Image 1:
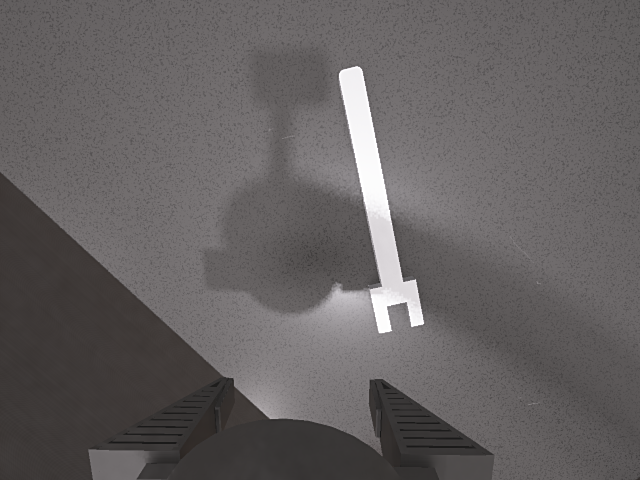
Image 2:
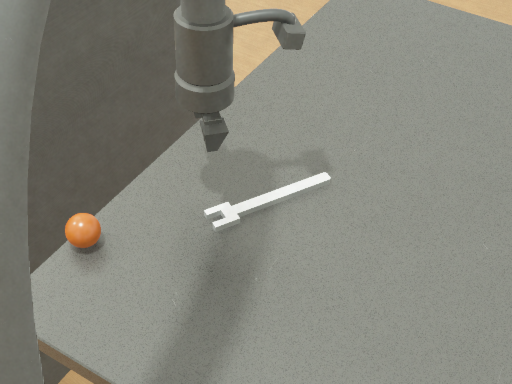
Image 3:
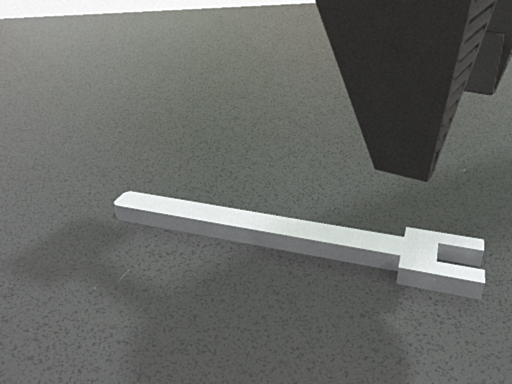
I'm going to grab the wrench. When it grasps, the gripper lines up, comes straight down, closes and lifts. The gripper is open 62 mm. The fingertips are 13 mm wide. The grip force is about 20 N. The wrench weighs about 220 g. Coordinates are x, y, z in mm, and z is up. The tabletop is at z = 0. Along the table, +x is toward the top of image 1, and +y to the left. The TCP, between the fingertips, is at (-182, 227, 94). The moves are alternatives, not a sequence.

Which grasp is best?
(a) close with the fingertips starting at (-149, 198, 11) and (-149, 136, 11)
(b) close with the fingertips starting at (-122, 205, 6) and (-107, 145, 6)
(b)

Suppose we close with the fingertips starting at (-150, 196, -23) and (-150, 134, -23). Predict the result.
A finger hits the table on the way in.

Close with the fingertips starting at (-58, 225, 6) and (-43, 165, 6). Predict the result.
It's held firmly, and lifts cleanly.

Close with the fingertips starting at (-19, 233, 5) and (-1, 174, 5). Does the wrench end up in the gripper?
No.

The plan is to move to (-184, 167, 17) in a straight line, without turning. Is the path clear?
Yes

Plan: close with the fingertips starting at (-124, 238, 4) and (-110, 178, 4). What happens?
A finger hits the wrench on the way in.

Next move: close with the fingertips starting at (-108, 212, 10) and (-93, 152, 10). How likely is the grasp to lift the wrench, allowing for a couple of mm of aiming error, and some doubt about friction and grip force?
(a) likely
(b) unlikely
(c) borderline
c
